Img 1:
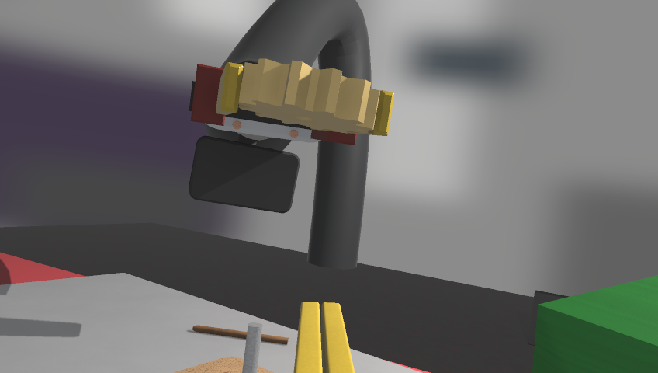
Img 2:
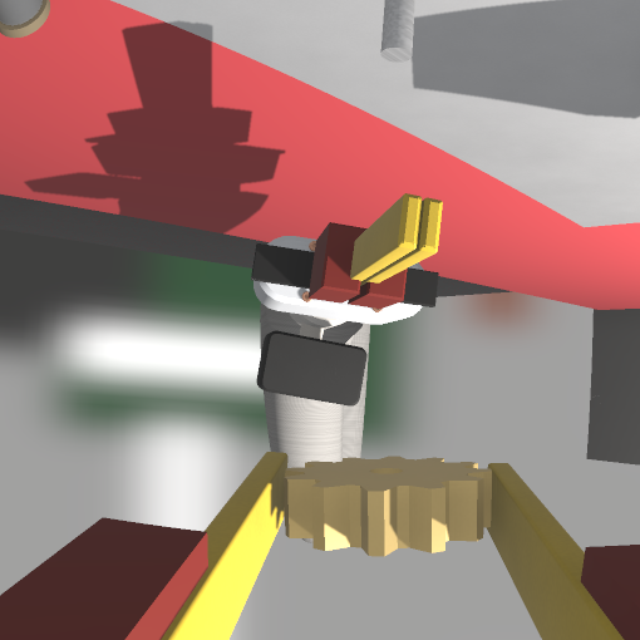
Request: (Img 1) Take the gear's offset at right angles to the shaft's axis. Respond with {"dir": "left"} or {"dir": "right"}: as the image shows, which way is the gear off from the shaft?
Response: {"dir": "right"}
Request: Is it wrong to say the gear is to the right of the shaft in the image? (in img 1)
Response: No
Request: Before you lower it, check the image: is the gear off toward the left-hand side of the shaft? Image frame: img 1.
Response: No
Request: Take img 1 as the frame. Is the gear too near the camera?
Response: Yes
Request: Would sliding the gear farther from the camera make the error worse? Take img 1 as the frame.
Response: No
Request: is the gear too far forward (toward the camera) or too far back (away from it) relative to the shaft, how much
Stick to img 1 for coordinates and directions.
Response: too far forward, 34.3 mm
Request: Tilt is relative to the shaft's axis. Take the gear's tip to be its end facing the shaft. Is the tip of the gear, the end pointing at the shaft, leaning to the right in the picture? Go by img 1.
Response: No
